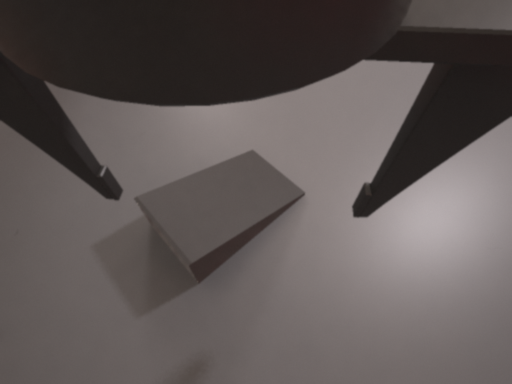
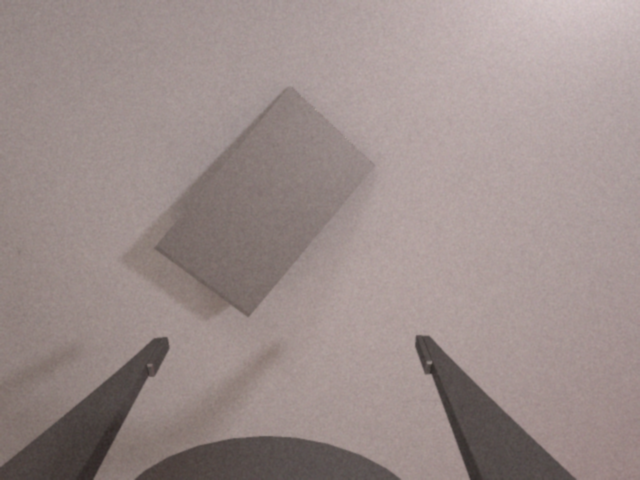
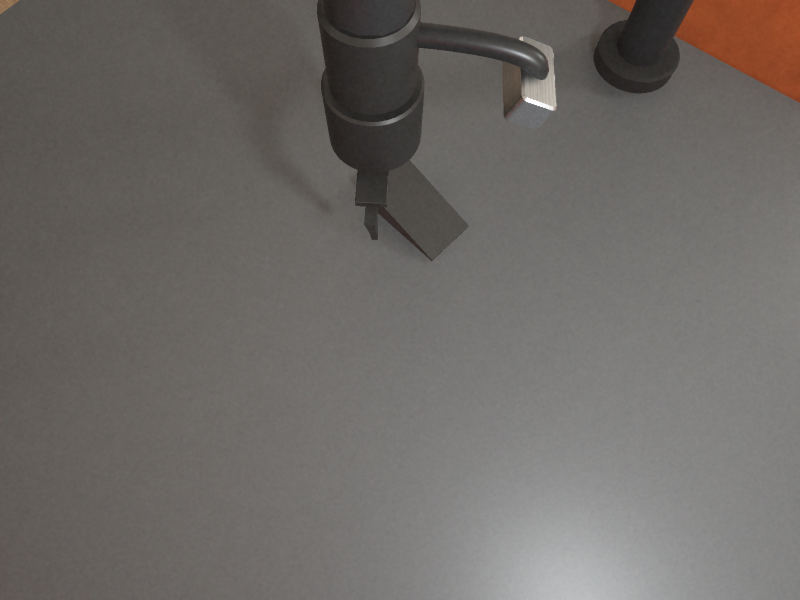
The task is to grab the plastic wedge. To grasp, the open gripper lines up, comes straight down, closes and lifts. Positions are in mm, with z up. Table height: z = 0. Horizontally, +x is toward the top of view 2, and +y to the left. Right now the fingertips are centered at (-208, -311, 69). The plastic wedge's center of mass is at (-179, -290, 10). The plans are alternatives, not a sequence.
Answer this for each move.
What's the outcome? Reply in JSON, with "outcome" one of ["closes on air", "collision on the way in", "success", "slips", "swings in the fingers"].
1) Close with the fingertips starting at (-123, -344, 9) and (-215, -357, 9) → {"outcome": "closes on air"}
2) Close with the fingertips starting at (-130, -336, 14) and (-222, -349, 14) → {"outcome": "closes on air"}
